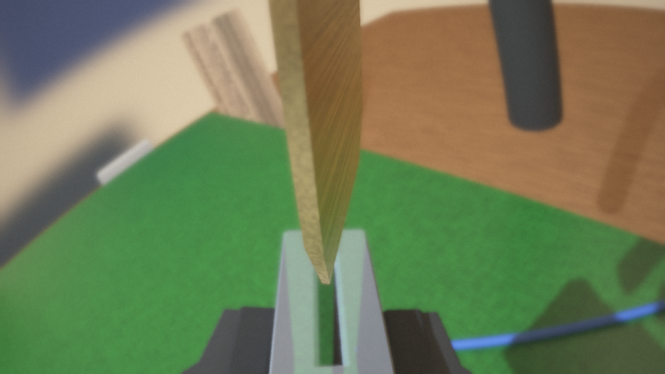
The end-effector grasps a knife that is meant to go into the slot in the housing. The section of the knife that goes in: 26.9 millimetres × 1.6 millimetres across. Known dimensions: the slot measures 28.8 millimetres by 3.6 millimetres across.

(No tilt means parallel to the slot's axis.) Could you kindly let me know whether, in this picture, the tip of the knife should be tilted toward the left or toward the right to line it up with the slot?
The tip should be tilted toward the left.
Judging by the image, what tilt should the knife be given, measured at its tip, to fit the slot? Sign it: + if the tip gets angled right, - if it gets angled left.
-3.8°
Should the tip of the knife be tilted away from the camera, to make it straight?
No
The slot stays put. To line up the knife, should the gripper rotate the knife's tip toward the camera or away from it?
Rotate the tip 12.2° toward the camera.
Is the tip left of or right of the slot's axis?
right
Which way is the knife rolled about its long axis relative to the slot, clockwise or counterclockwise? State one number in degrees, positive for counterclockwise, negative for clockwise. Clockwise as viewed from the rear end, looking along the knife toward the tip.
-13.8
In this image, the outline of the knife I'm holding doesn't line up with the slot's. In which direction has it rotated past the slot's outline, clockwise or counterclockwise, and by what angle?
Clockwise, 13.8°.
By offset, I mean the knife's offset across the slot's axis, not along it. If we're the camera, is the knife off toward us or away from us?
toward us
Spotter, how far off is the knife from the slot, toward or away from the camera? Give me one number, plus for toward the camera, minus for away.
+7.8 mm
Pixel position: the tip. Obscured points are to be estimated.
(343, 212)
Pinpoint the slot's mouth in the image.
(328, 296)
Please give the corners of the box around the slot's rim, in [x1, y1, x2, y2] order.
[316, 247, 344, 362]
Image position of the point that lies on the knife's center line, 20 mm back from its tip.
(334, 54)
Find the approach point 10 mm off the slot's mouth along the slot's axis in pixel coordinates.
(328, 249)
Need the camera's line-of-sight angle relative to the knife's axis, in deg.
47.7°
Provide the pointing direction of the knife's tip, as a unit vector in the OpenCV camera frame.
[0.06, 0.77, 0.64]
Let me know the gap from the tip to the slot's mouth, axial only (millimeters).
21.3 mm
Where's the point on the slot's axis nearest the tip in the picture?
(328, 184)
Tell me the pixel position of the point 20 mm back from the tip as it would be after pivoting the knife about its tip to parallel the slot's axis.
(347, 45)
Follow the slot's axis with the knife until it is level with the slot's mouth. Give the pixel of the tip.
(340, 329)
